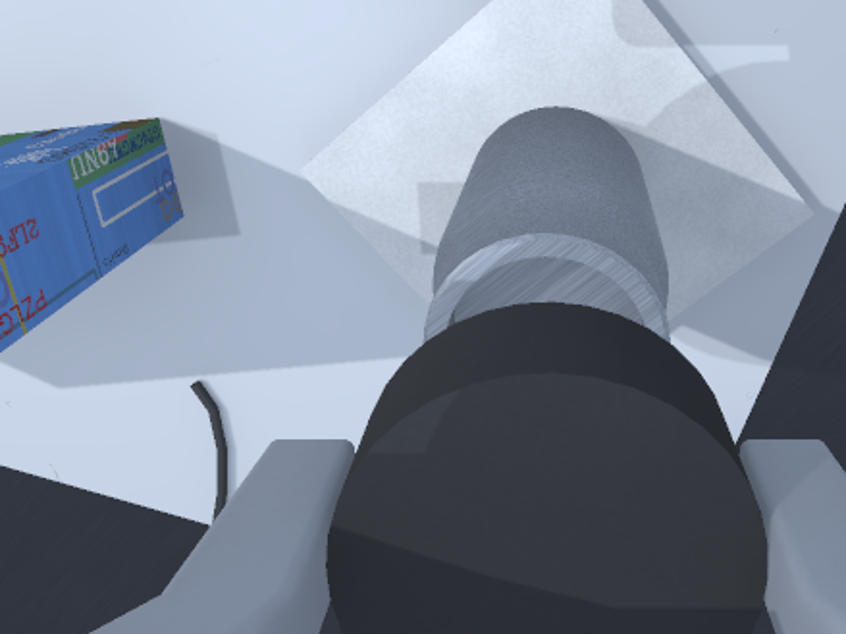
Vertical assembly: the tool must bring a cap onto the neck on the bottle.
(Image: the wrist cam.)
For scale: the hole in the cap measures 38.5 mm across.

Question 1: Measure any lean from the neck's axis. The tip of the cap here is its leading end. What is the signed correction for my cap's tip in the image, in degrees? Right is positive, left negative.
1.6°

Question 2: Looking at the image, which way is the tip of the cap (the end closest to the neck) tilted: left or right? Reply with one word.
left

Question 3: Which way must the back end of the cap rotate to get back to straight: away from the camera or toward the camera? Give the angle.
Away from the camera, 2.2°

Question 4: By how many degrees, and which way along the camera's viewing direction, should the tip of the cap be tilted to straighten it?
2.2° toward the camera

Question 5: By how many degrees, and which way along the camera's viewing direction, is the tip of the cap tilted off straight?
2.2° away from the camera

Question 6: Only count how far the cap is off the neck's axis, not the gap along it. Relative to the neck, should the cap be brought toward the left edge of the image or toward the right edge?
It should be brought toward the left edge.
